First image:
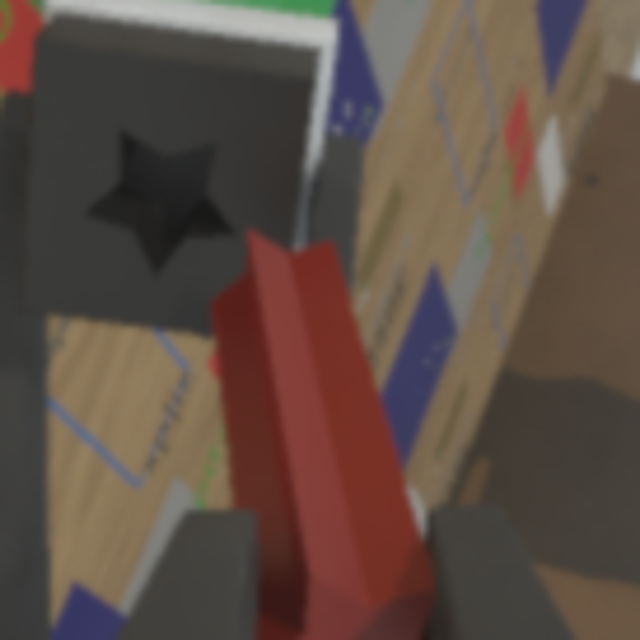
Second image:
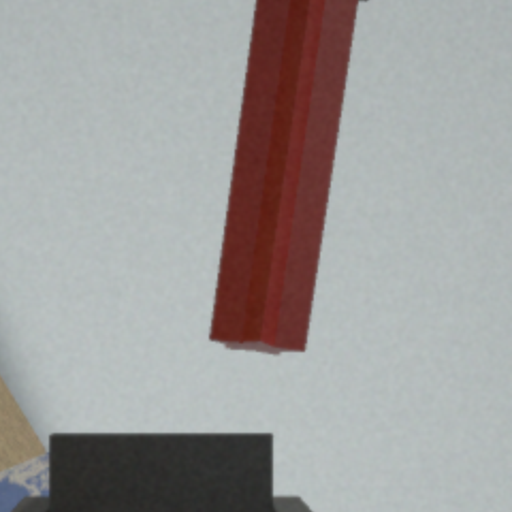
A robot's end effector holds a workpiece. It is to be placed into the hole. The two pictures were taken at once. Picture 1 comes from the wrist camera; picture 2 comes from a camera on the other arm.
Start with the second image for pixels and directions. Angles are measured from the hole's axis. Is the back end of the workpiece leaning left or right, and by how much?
Right, 8°
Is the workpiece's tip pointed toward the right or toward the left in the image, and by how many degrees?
Toward the left, 8°
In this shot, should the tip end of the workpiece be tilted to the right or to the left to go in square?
It should be tilted to the right.
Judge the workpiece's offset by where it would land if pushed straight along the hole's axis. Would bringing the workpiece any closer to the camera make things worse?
Yes
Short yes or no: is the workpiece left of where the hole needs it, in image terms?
No
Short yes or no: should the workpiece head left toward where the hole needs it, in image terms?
Yes
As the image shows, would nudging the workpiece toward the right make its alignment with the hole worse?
Yes
